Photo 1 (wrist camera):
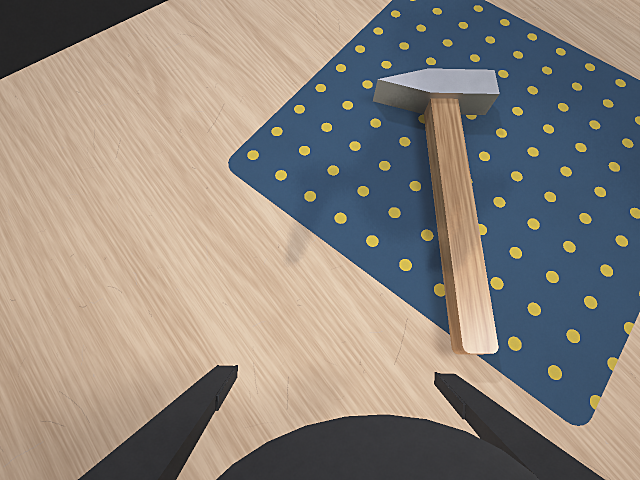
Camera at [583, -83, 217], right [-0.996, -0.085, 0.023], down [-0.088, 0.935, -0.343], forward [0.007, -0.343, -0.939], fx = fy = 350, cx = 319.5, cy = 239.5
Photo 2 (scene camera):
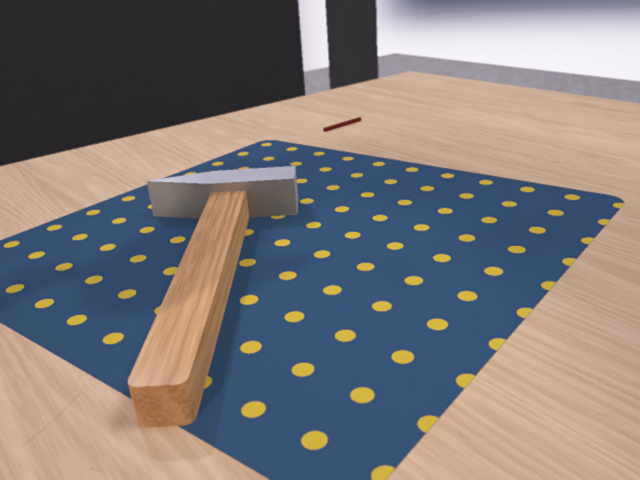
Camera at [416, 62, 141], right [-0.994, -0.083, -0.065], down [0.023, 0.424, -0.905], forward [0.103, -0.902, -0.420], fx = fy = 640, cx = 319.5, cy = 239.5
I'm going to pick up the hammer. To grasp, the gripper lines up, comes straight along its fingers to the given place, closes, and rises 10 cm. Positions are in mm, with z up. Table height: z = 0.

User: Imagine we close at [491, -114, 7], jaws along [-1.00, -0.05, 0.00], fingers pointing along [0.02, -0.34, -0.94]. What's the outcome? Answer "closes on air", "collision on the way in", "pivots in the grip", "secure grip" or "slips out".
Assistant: pivots in the grip
